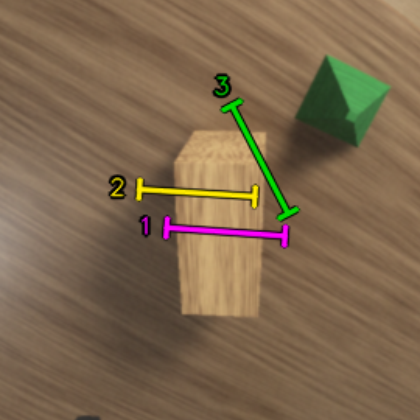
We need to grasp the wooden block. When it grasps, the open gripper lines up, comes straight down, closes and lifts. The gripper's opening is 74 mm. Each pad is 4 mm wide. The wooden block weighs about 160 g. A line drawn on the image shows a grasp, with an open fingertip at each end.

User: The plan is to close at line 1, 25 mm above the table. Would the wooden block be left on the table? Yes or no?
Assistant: No
